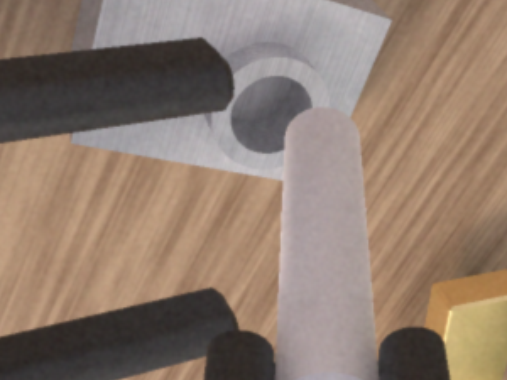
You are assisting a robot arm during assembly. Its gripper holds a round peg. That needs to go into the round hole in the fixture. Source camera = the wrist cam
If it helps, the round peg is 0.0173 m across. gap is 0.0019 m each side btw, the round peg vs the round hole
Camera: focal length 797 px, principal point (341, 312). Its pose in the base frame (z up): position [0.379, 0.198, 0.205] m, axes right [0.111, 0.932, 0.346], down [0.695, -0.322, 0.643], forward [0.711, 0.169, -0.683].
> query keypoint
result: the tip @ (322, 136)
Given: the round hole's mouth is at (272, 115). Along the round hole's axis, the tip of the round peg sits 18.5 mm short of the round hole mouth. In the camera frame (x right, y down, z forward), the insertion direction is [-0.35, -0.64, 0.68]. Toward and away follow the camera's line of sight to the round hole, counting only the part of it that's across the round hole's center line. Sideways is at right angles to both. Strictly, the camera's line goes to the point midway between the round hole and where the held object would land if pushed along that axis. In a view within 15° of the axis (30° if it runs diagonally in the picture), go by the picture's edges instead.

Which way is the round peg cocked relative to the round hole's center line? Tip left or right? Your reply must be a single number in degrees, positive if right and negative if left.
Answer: +17
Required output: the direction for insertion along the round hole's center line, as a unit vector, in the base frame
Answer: [0.00, 0.00, -1.00]
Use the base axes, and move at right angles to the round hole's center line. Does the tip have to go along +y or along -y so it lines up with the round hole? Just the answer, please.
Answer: -y
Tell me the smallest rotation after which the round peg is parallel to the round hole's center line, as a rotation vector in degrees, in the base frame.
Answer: [-19, 1, 0]
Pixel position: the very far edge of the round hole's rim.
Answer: (291, 145)
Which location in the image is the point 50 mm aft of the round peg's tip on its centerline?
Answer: (325, 281)
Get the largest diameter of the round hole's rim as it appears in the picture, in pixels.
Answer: 85 px
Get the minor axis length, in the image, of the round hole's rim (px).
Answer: 73 px
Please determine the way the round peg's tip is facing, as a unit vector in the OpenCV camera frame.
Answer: [-0.03, -0.70, 0.71]
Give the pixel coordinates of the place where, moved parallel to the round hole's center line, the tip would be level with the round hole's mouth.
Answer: (297, 99)
